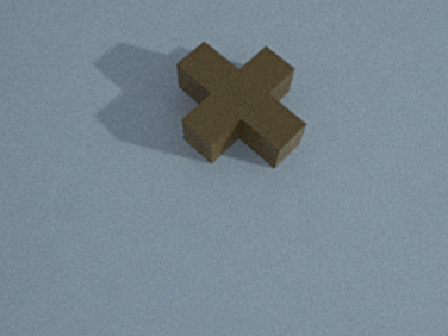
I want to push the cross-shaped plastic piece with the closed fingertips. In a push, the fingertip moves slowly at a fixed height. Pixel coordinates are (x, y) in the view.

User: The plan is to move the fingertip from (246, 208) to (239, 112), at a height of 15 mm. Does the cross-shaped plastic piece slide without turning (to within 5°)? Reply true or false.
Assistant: true
